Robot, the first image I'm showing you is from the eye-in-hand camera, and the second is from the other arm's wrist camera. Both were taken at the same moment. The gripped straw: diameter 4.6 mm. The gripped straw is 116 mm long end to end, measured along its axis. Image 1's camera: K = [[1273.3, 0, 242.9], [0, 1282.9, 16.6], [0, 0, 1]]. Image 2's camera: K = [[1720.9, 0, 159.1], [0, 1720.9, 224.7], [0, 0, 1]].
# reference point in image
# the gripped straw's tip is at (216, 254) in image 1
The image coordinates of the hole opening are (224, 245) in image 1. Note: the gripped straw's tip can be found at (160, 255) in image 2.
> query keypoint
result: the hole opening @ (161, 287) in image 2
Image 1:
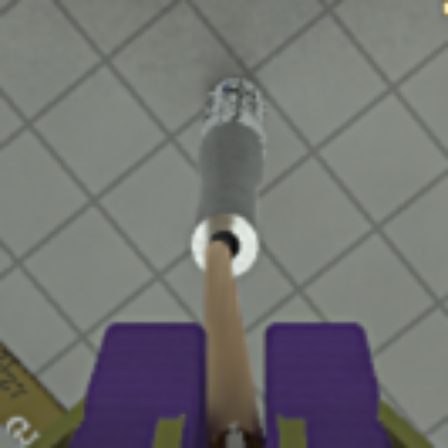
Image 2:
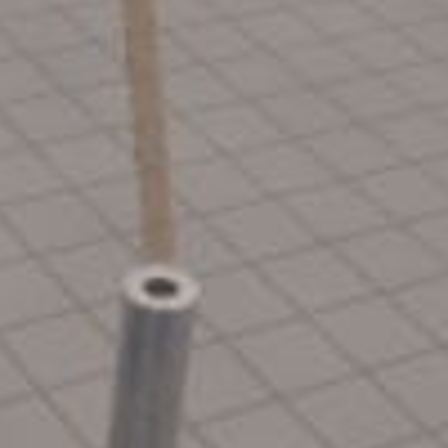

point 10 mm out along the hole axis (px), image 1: (223, 264)
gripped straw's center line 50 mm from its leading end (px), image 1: (221, 306)
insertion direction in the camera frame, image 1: [0.01, -0.13, 0.99]
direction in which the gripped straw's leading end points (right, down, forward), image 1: [-0.03, 0.05, 1.00]
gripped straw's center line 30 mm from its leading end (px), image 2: (143, 69)
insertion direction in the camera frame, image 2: [-0.10, 0.84, 0.54]
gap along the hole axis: 7 mm
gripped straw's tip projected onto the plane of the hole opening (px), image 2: (156, 291)
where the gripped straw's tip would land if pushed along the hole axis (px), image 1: (217, 242)

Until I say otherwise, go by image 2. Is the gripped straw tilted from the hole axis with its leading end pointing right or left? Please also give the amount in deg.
right, 11°

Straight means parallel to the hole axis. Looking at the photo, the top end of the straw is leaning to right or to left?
left

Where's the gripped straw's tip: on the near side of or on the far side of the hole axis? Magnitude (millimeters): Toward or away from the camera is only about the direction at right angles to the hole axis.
near side, 1 mm

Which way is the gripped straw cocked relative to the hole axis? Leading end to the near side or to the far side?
near side

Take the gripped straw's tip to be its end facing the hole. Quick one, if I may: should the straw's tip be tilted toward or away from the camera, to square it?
Away

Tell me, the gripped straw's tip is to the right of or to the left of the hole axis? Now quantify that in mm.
left, 1 mm
